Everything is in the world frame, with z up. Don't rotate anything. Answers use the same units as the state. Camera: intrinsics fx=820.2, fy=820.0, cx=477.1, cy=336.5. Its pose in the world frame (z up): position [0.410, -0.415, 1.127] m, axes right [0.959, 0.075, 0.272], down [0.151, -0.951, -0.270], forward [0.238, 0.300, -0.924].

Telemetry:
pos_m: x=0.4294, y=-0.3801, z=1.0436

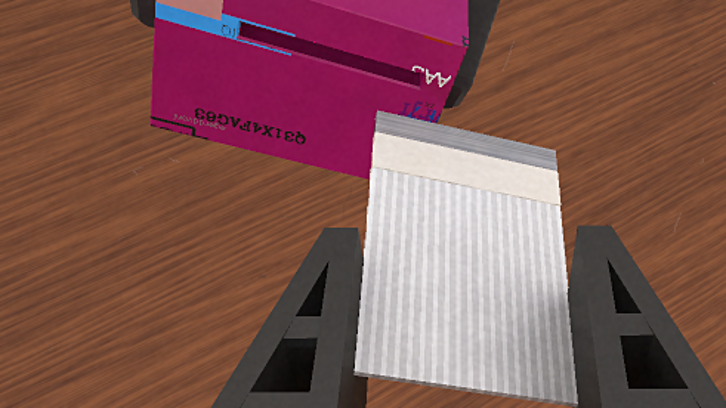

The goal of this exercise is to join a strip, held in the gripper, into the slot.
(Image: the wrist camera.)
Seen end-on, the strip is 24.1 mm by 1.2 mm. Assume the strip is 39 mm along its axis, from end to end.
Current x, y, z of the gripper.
x=0.4294, y=-0.3801, z=1.0436

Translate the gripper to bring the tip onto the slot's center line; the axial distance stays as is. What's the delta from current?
x=-0.0182, y=-0.0008, z=-0.0025
